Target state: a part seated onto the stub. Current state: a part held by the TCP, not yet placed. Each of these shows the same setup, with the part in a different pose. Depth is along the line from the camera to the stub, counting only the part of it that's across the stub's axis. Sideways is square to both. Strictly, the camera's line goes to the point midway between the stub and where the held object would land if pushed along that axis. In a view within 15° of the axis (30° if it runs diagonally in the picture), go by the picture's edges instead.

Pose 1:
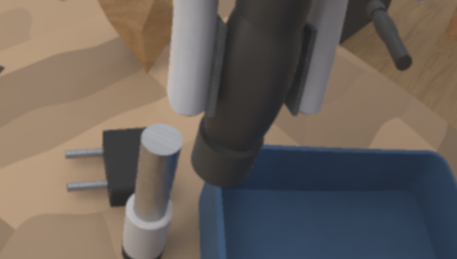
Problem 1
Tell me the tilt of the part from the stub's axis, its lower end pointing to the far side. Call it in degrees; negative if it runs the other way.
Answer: 2

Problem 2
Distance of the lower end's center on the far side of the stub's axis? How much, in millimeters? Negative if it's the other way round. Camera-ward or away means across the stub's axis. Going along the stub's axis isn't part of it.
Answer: -6.8
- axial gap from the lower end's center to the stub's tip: 4.1 mm

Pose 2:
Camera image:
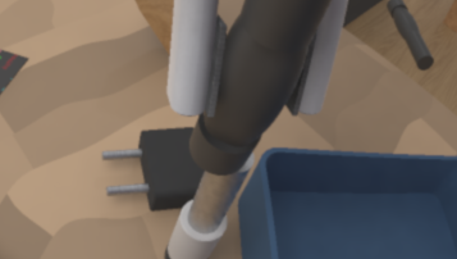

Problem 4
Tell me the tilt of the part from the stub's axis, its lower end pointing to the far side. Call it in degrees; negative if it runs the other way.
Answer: 8
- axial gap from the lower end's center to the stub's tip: 1.7 mm
